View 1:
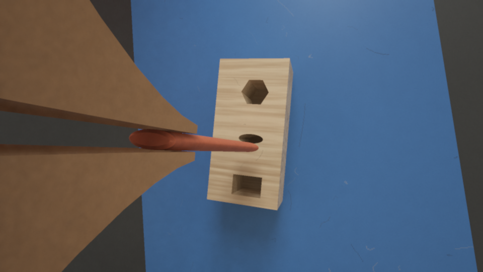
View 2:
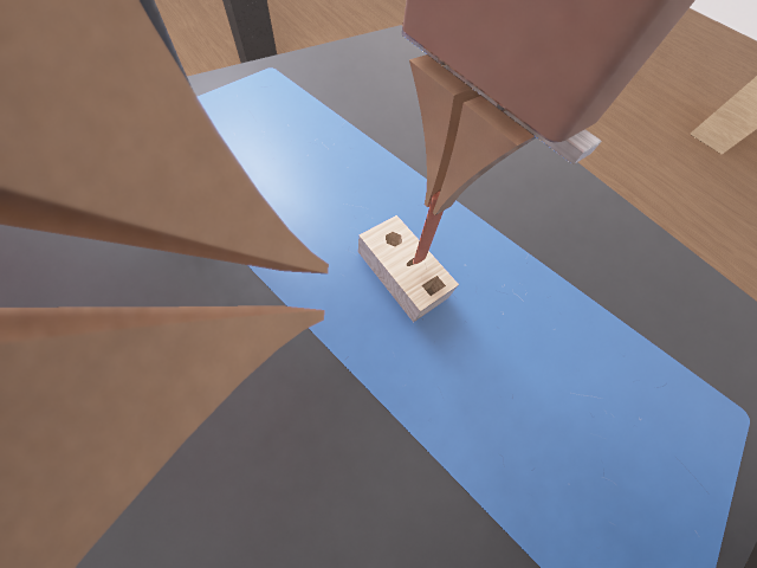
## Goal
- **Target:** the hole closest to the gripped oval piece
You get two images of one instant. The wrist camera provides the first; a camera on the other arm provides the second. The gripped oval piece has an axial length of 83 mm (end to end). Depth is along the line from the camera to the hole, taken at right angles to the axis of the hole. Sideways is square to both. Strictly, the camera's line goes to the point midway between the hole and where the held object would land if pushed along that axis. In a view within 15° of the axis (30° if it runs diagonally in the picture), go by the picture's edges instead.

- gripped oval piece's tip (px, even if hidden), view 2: [419, 259]

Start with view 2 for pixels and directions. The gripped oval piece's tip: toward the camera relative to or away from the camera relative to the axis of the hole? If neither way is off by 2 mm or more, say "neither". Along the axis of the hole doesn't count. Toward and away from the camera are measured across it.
toward

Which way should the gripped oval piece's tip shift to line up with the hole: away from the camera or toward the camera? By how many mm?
away, 2.5 mm
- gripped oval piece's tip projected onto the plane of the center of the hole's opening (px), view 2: [417, 265]
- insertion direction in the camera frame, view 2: [-0.09, 0.45, 0.89]

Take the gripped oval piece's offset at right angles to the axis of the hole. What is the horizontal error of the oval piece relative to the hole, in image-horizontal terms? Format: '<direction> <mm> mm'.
right 4.7 mm

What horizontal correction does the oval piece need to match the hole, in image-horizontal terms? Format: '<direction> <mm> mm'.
left 4.7 mm

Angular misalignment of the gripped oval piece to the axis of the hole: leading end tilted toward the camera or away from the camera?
away
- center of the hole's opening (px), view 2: [413, 261]
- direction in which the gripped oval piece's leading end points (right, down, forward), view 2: [-0.04, 0.42, 0.91]
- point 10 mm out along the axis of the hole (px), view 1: [246, 137]
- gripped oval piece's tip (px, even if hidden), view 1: [246, 147]
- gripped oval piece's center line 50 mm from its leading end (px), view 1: [206, 143]
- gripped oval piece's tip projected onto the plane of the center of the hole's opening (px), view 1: [250, 147]
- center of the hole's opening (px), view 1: [250, 138]
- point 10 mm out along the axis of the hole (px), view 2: [415, 255]
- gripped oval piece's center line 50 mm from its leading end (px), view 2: [431, 225]

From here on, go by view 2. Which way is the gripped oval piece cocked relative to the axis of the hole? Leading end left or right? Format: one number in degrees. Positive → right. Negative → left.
2

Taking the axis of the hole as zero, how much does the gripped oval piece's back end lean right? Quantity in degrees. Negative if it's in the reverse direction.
-2
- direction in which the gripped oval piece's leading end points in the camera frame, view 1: [0.33, 0.07, 0.94]

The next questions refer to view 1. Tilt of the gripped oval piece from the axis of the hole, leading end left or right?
right

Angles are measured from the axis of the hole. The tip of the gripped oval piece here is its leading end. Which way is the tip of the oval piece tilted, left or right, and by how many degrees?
Right, 4 degrees
